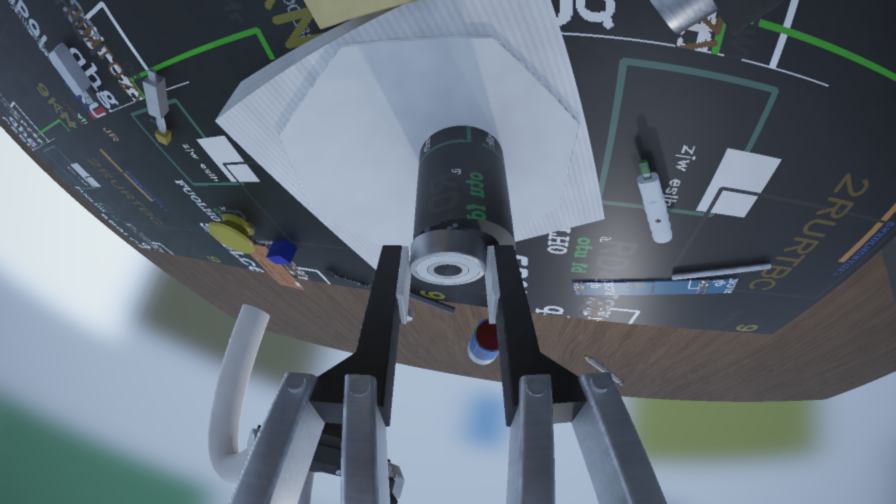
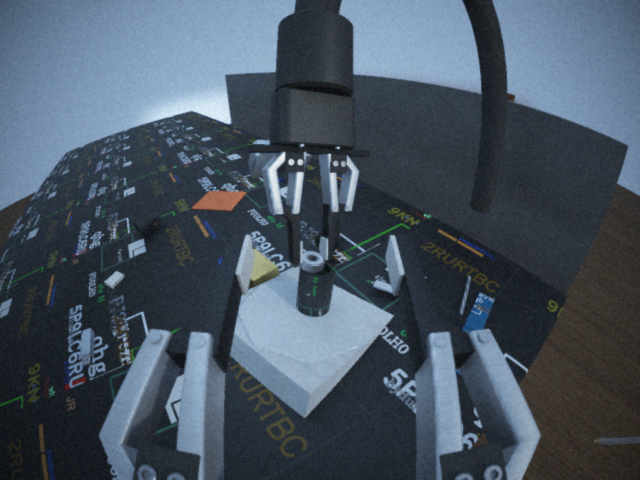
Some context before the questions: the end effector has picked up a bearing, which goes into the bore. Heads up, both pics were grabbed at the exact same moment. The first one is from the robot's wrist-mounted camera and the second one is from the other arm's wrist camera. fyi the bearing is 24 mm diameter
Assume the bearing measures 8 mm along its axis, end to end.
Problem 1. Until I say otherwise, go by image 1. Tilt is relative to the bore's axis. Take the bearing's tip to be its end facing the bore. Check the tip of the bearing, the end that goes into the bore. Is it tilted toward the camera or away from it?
Toward the camera
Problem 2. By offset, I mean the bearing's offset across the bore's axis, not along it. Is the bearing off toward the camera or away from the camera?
toward the camera
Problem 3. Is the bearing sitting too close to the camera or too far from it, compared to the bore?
Too close
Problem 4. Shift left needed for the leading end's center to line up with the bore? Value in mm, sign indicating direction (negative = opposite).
-5
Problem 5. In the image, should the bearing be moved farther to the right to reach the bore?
Yes
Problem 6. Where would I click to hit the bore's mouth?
(464, 251)
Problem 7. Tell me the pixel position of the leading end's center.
(448, 248)
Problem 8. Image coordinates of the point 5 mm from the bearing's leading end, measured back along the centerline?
(448, 262)
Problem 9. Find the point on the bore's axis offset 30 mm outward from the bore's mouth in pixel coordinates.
(465, 335)
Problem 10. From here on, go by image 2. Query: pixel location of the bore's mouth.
(317, 268)
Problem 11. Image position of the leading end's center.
(311, 264)
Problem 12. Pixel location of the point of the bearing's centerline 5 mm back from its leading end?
(312, 260)
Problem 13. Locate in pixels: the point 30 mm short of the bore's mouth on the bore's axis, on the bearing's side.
(321, 239)
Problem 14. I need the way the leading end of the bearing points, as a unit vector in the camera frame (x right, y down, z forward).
[-0.16, 0.85, 0.51]
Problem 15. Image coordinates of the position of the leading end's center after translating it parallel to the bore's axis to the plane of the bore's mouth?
(311, 266)
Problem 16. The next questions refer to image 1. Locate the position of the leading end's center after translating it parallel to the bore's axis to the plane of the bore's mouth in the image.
(448, 243)
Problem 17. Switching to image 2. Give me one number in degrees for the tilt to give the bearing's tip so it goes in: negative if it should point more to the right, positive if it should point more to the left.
-3°
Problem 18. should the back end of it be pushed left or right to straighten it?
left
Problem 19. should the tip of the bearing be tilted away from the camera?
no
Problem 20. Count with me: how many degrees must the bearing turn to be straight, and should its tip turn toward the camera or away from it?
6 degrees, toward the camera.
